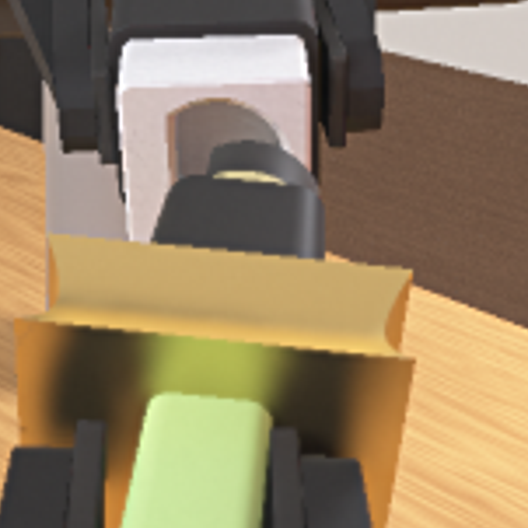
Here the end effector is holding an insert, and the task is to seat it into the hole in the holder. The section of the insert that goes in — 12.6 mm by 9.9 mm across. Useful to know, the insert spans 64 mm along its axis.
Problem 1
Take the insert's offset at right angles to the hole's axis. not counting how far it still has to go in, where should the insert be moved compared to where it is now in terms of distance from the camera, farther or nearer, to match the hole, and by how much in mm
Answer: farther, 2 mm
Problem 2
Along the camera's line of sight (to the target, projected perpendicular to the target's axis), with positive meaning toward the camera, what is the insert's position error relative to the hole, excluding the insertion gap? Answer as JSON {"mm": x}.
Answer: {"mm": 2}
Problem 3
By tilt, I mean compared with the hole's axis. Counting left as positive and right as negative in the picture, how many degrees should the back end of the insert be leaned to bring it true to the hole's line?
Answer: -6.0°
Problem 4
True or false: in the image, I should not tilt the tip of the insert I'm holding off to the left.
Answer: False
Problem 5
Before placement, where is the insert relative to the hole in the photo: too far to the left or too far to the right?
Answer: It's too far to the right.
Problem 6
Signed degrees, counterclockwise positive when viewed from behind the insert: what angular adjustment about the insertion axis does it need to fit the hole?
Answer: +5.3
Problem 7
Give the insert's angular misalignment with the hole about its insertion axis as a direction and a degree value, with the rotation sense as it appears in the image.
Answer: clockwise 5.3 deg
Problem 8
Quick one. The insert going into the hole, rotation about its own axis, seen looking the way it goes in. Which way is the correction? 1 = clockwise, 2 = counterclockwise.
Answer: 2
